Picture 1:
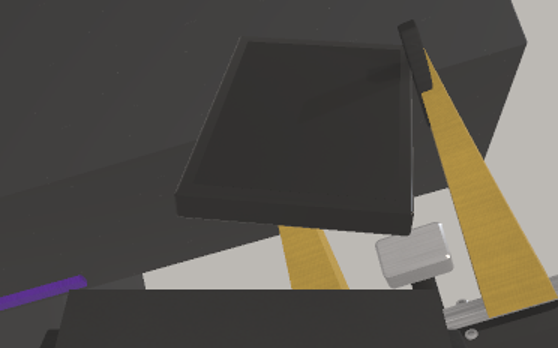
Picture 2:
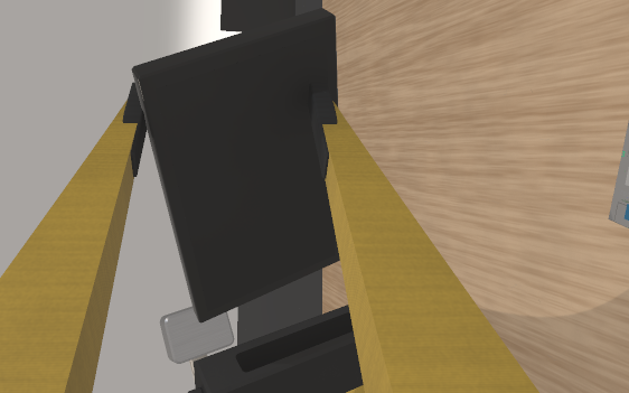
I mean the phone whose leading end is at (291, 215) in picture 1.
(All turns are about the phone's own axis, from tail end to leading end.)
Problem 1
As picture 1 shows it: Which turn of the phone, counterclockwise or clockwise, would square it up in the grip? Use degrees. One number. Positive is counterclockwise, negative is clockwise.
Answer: 24
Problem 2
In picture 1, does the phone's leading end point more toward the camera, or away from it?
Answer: Toward
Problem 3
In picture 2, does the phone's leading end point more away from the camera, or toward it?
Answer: Away
